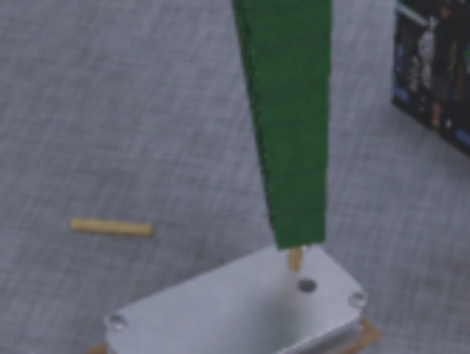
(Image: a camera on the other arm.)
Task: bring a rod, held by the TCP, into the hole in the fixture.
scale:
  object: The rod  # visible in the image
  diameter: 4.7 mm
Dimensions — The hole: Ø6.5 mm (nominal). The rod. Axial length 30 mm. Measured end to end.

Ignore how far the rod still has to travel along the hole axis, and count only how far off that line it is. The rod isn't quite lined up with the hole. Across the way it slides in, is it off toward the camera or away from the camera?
away
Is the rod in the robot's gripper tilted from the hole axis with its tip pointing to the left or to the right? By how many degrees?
Unclear from this view: probably between 25° left and 4° right. I'd look again from closer, or from another side.
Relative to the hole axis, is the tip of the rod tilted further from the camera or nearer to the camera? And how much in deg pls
Hard to tell from this view: probably between 19° nearer and 22° further. A closer look or another angle would help.
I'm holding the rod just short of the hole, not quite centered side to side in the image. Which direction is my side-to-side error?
Leftward.
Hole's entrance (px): [307, 285]
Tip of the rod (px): [294, 268]
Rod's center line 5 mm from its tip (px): [295, 256]
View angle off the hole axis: 48°
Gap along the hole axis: 1.6 mm
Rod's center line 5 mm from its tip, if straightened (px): [295, 256]
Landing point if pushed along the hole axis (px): [293, 272]
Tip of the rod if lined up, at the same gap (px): [307, 282]
